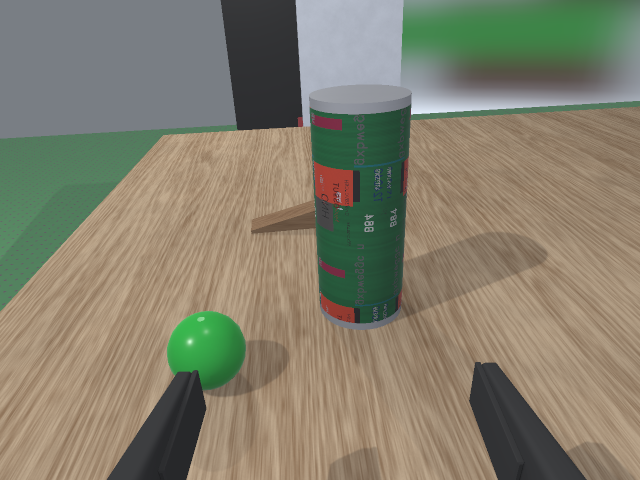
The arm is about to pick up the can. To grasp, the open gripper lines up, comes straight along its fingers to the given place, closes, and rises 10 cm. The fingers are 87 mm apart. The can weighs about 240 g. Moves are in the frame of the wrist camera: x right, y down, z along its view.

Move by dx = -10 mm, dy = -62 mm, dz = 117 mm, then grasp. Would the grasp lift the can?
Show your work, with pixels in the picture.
Open fingertips: (238, 217) and (387, 211)
Their height above the table: 68 mm
Way in: a finger hits the can at (392, 210).
Answer: No.
